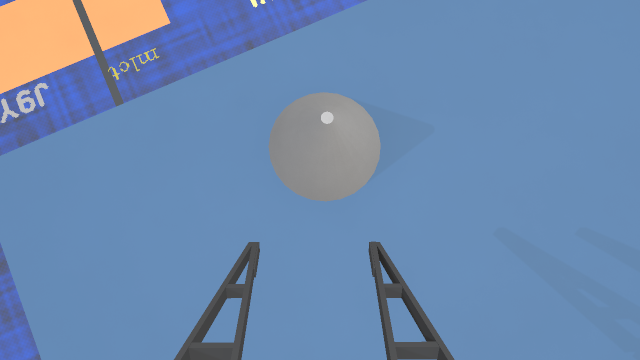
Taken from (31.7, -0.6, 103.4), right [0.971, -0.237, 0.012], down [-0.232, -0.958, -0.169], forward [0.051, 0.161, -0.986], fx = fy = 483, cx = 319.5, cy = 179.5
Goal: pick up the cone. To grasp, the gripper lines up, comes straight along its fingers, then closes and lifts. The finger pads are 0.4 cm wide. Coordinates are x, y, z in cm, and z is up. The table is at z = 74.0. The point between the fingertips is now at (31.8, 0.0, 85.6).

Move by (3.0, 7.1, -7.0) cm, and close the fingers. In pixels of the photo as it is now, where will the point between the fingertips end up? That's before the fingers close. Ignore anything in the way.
(337, 108)

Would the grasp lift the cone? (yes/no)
no

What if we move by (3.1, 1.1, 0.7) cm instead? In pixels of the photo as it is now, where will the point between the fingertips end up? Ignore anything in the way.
(390, 194)

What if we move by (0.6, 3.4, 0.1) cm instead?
(309, 154)

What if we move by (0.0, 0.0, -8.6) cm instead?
(314, 251)

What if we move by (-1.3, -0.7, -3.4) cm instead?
(288, 271)

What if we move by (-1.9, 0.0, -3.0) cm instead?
(271, 259)

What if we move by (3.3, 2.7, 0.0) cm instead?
(381, 157)

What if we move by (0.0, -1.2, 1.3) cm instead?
(322, 279)
